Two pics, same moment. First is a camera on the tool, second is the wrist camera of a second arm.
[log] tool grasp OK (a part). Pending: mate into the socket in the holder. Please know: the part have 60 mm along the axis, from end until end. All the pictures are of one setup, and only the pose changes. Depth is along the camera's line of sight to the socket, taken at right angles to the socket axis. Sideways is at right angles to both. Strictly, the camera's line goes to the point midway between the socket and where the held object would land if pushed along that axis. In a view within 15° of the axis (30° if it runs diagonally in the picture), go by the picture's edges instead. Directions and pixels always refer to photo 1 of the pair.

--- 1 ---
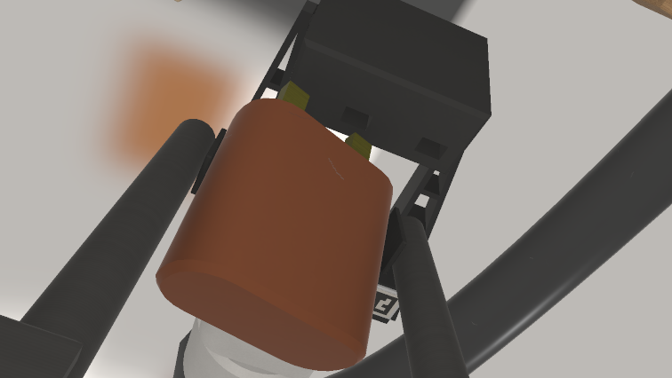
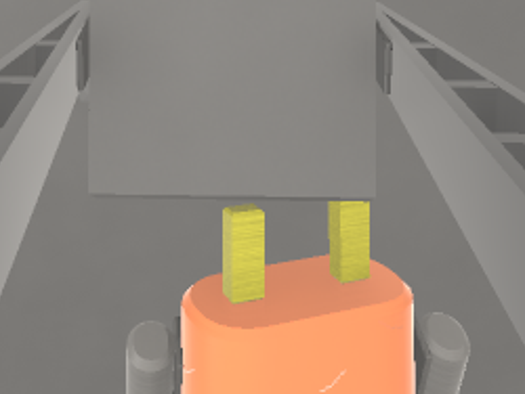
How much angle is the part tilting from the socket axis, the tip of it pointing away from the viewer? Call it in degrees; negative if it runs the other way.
-4
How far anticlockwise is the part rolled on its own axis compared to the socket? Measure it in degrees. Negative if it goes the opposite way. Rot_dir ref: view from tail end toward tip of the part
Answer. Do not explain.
-22
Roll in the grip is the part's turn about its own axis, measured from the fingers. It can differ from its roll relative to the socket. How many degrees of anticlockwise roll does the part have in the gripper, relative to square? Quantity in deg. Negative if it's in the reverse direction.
-16
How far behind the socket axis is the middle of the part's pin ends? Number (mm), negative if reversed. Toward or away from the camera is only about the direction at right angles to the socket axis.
-2.6

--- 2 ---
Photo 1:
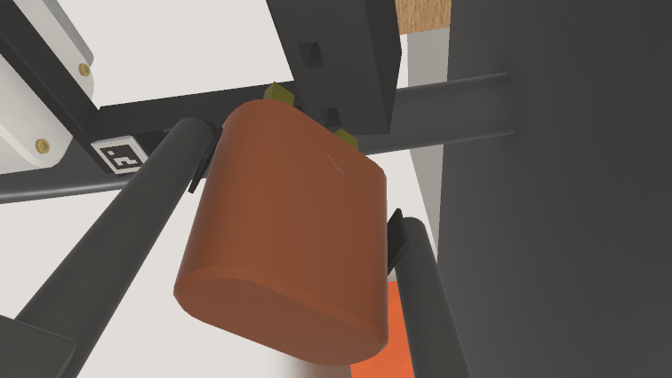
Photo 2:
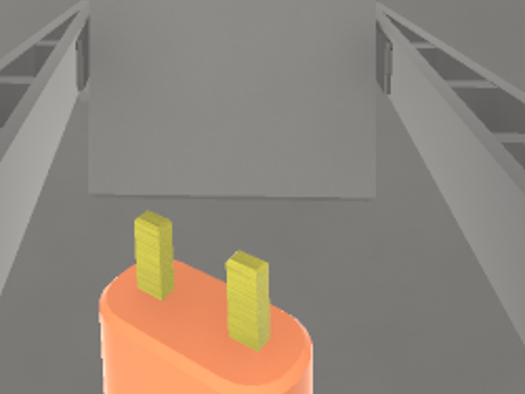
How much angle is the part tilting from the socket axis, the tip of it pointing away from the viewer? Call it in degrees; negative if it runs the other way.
5
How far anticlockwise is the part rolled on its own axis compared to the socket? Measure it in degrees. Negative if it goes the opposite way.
36
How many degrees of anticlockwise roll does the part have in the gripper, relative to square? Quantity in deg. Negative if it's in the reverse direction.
-16
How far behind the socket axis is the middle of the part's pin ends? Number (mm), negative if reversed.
0.5

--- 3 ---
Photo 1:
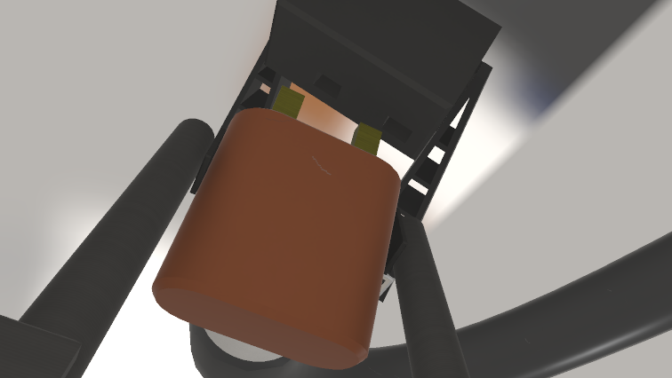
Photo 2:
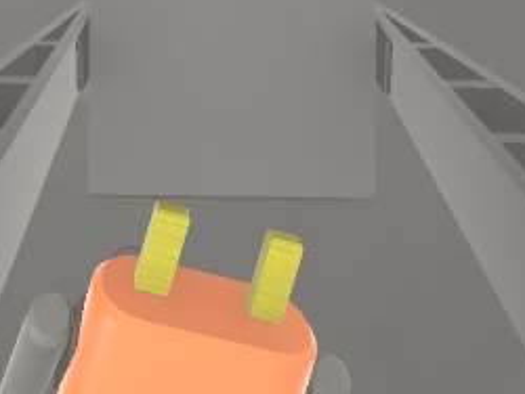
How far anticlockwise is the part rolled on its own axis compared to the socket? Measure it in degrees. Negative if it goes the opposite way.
-7
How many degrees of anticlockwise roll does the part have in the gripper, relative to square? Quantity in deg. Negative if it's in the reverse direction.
1
